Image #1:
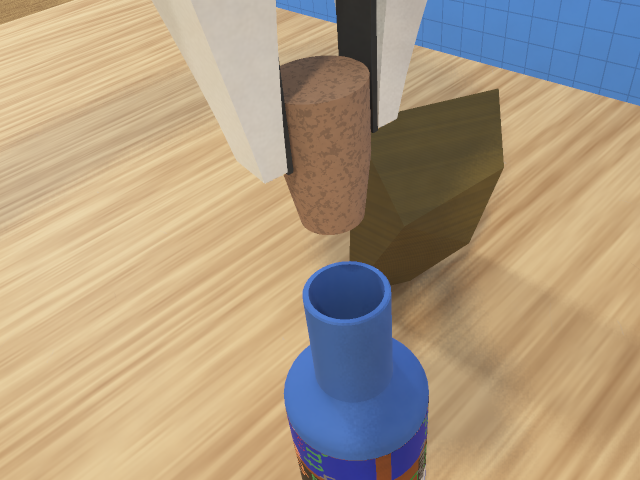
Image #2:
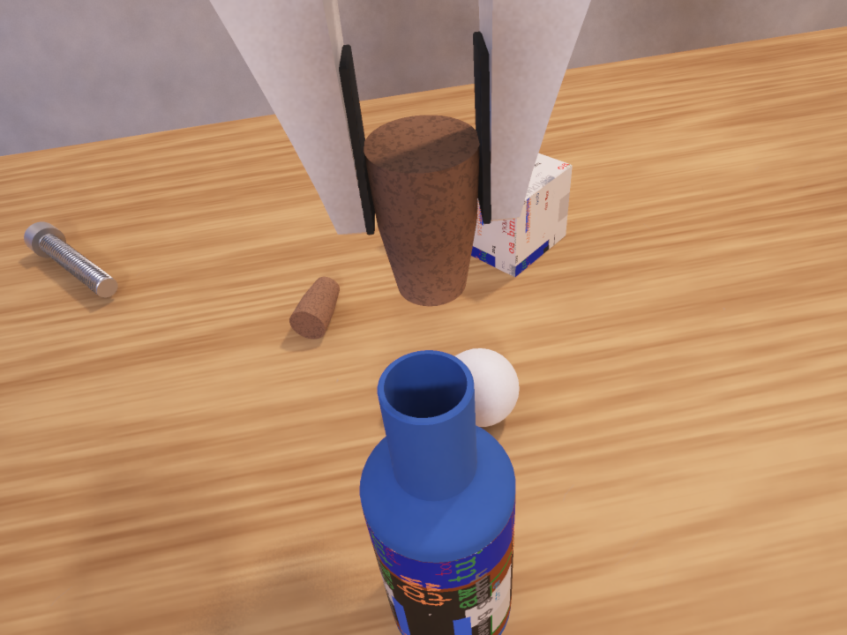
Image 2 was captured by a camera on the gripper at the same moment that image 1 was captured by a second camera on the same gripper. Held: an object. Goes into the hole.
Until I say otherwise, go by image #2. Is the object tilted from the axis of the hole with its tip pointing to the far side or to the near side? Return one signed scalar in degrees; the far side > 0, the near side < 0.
+0.7

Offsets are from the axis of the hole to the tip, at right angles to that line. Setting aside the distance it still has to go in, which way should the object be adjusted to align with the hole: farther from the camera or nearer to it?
Nearer

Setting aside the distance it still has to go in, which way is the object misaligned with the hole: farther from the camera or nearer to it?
Farther

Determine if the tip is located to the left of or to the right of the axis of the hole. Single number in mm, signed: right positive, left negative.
+3.4

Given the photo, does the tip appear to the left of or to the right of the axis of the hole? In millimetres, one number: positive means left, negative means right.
-3.4
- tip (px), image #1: (332, 214)
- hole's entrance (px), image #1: (346, 290)
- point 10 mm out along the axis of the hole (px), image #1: (343, 258)
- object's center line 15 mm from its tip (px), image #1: (324, 149)
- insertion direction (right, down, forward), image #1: [0.10, 0.76, 0.65]
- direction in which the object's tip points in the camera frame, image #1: [0.12, 0.76, 0.64]
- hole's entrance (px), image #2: (425, 384)
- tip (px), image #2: (431, 282)
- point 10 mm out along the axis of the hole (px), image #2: (421, 352)
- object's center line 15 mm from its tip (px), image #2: (426, 216)
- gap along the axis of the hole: 25.8 mm
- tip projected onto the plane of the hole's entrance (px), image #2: (440, 374)
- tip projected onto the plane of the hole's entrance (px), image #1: (341, 303)
